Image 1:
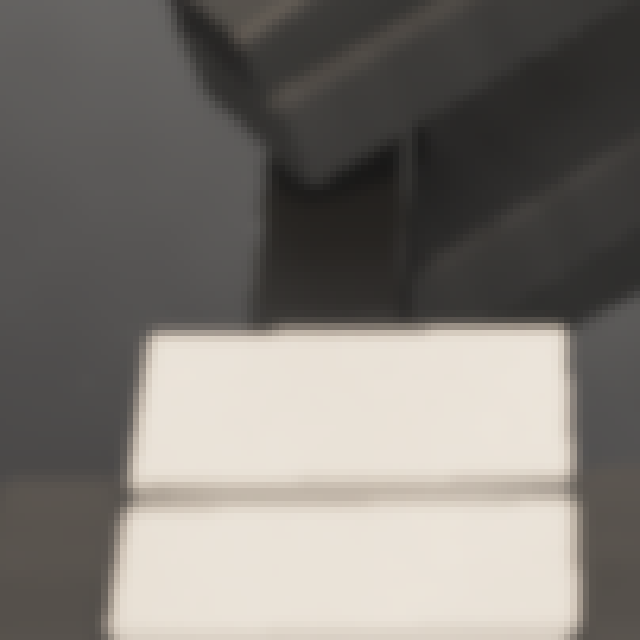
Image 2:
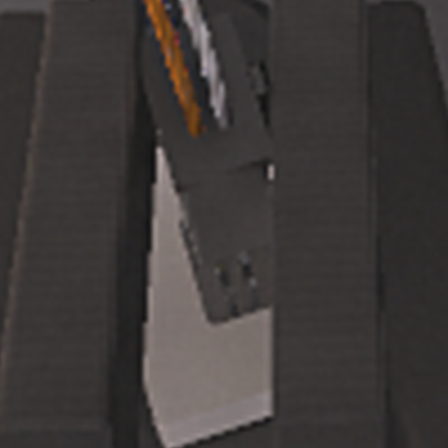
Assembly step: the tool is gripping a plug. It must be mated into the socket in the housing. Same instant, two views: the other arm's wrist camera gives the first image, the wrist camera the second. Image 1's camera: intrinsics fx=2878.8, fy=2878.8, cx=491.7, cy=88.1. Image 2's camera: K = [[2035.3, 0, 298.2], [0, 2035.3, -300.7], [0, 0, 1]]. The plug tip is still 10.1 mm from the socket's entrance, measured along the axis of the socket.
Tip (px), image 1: (329, 360)
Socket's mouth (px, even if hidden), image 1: (365, 471)
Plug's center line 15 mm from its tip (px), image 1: (338, 207)
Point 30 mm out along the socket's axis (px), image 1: (377, 157)
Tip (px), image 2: (222, 199)
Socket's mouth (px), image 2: (232, 259)
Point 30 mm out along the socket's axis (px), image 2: (213, 159)
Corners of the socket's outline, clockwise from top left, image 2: (177, 218), (255, 193), (289, 301), (208, 327)
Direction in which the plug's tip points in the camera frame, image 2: [0.02, 0.47, 0.88]
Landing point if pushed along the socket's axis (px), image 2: (228, 230)
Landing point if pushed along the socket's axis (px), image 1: (322, 476)

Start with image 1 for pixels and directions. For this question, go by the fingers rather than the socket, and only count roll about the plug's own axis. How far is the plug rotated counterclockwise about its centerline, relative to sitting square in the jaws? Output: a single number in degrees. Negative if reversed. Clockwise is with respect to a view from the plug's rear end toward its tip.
16

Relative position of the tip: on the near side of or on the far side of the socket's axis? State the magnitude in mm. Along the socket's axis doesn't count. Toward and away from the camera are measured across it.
Far side, 0.5 mm

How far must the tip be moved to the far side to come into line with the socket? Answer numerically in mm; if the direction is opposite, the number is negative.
-0.5

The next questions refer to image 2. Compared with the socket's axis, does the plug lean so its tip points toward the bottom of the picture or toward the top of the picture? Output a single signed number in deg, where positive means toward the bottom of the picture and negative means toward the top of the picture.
0
